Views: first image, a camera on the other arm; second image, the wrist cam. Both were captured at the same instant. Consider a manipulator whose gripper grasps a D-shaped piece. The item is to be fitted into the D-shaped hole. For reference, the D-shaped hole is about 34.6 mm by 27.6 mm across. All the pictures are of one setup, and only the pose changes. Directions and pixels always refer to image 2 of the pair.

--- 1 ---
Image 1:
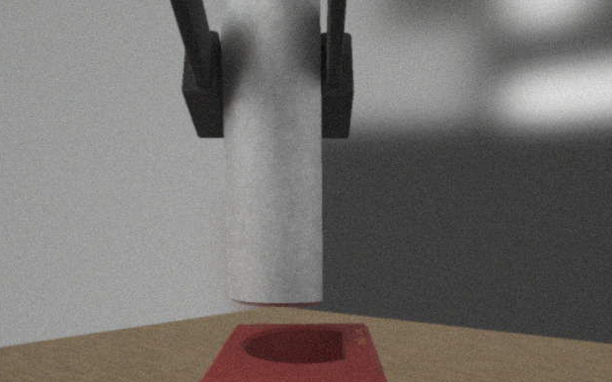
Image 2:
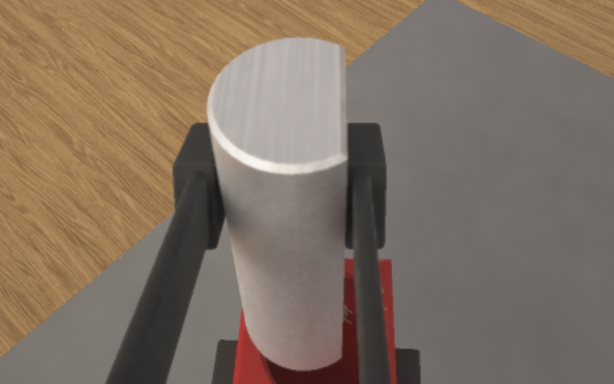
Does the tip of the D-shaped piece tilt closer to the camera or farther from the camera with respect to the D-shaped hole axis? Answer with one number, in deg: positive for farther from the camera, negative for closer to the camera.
-4
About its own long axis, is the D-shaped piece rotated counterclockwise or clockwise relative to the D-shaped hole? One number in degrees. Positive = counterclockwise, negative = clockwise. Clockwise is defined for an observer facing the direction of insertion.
1
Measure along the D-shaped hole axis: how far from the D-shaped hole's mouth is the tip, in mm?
12 mm

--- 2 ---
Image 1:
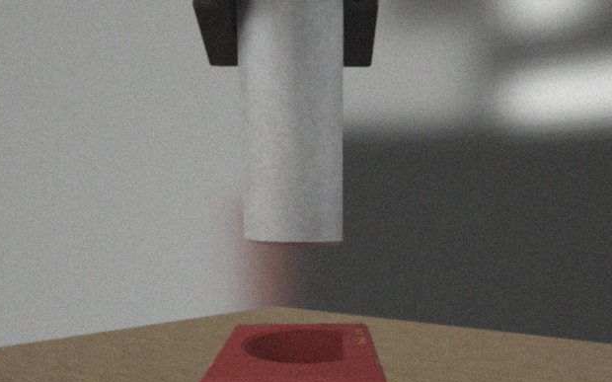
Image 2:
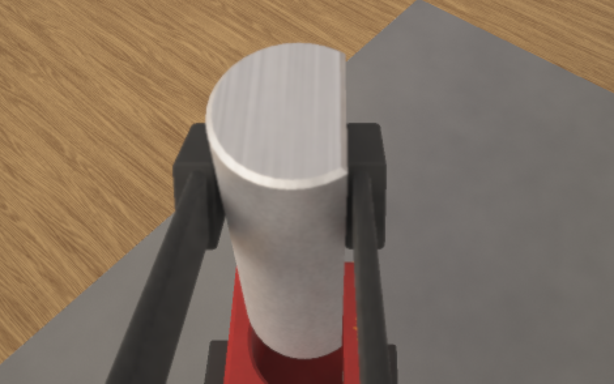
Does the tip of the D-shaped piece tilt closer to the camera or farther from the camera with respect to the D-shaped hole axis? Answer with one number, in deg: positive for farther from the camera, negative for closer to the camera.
0
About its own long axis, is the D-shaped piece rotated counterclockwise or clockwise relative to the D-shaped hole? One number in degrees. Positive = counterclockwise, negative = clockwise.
0
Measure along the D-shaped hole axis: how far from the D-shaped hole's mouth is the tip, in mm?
28 mm
